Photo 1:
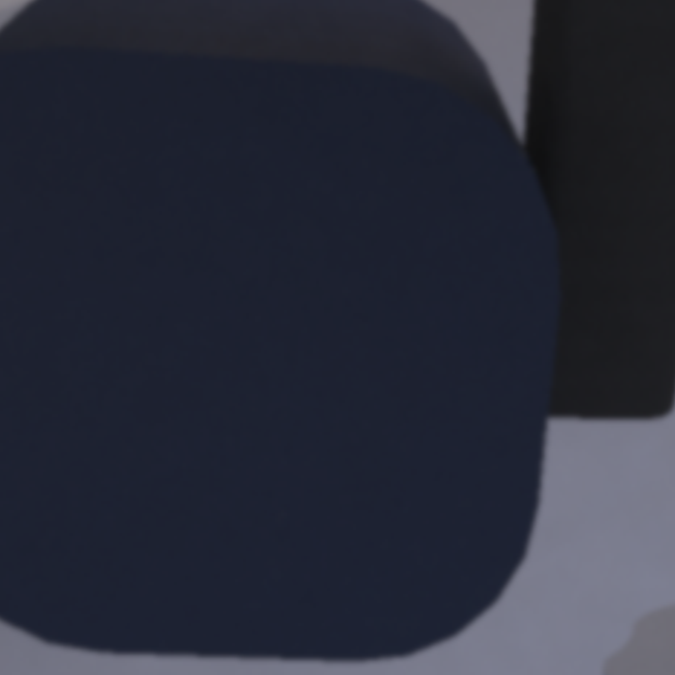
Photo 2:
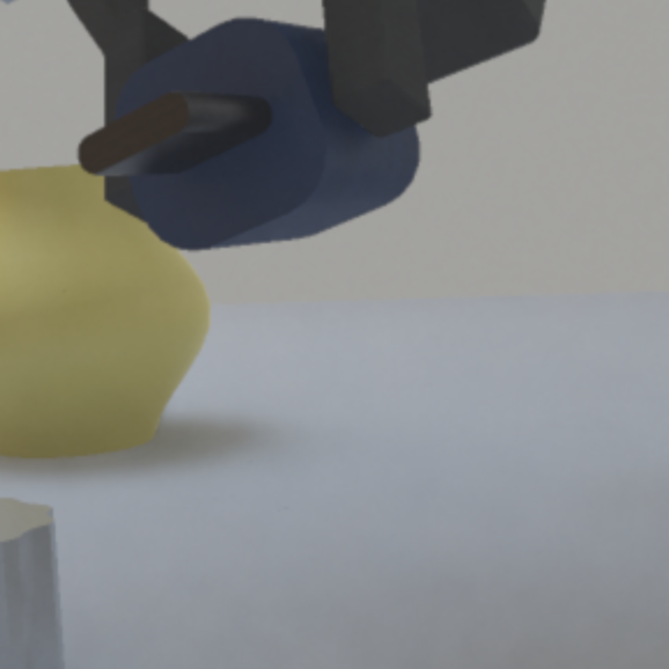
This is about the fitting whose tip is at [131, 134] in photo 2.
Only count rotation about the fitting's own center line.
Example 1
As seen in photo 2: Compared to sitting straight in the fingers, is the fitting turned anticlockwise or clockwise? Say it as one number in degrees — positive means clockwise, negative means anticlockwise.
-3
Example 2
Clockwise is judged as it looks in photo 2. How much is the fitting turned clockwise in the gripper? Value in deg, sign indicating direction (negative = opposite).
-3
